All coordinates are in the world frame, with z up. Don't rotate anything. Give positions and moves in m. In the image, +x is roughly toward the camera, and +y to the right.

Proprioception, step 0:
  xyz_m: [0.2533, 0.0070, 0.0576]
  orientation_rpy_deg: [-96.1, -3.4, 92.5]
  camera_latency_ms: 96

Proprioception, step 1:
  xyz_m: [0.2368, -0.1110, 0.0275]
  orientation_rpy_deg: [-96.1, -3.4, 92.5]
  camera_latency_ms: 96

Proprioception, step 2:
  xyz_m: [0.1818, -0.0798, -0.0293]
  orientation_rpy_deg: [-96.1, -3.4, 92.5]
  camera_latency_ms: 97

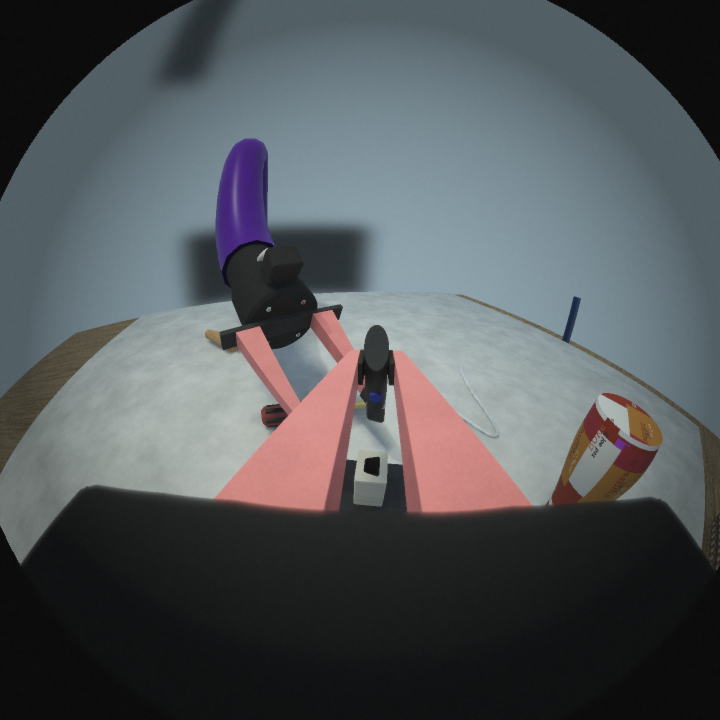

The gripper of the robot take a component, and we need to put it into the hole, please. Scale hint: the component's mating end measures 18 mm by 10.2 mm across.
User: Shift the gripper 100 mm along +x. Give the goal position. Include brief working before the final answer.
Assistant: Now at [0.1818, -0.0798, -0.0293]
Move by [0.1000, 0.0000, 0.0000]
x: 0.1818 + 0.1000 = 0.2818
y: -0.0798 + 0.0000 = -0.0798
z: -0.0293 + 0.0000 = -0.0293
Answer: [0.2818, -0.0798, -0.0293]

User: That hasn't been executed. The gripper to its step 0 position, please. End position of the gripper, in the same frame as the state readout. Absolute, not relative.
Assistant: [0.2533, 0.0070, 0.0576]
